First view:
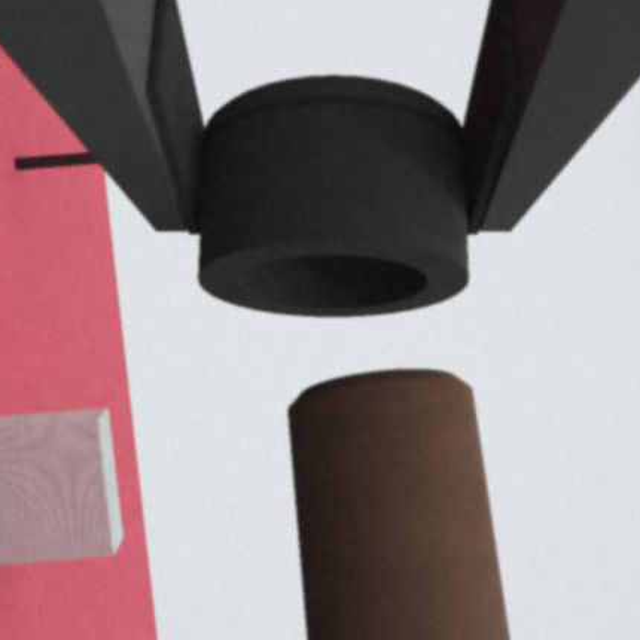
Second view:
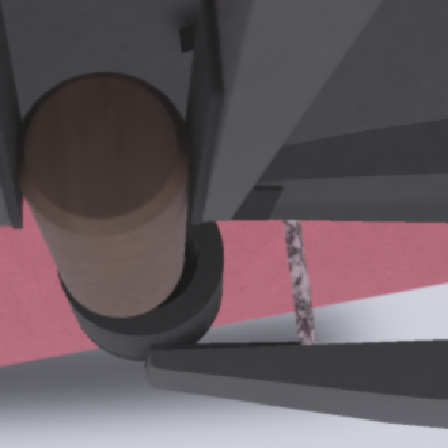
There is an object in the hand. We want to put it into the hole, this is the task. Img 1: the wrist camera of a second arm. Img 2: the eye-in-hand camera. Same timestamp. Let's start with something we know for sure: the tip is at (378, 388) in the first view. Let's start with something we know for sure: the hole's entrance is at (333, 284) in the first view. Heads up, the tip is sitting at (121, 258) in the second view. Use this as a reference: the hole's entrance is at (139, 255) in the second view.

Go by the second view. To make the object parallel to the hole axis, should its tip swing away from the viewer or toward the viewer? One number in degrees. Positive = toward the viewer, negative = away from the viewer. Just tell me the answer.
6
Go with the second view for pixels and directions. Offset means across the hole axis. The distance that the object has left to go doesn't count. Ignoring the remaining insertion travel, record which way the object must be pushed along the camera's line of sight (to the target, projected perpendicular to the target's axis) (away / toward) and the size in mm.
Away, 5.9 mm
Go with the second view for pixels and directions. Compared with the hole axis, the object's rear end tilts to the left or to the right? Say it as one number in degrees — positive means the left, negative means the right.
-1
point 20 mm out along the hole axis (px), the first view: (333, 421)
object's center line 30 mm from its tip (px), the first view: (404, 606)
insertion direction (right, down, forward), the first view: [0.00, -0.96, 0.29]
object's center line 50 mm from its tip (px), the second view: (105, 171)
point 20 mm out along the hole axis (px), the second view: (132, 219)
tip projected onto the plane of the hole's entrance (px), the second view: (127, 281)
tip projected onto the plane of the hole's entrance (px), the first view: (376, 290)
